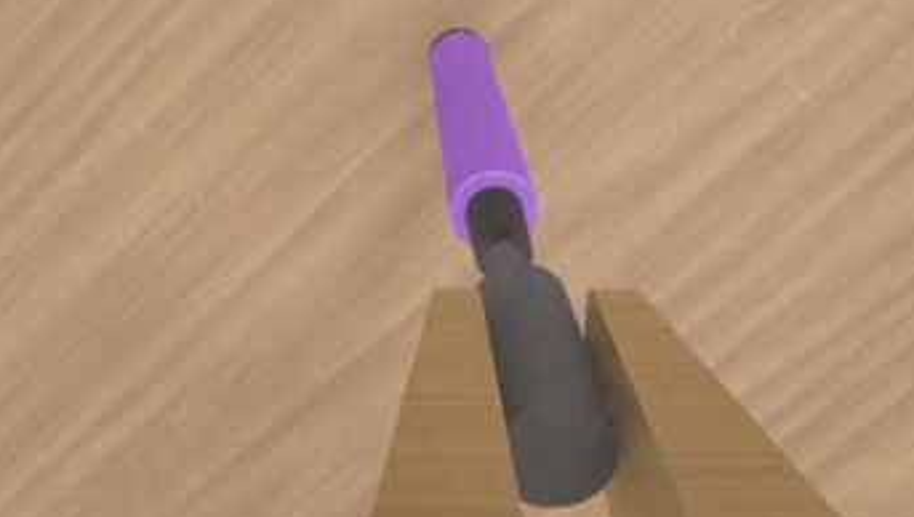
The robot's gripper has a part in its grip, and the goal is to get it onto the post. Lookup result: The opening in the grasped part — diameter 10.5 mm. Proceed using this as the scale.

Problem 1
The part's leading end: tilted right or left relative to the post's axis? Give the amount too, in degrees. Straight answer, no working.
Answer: 0 degrees
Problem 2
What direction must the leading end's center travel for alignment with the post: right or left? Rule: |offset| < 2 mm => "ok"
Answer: ok
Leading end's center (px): (518, 306)
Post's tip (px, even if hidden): (511, 289)
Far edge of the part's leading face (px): (528, 348)
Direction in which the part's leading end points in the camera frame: [-0.01, -0.39, 0.92]
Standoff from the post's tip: 5 mm
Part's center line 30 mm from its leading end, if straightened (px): (549, 438)
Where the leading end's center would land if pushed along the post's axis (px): (514, 288)
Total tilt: 0 degrees
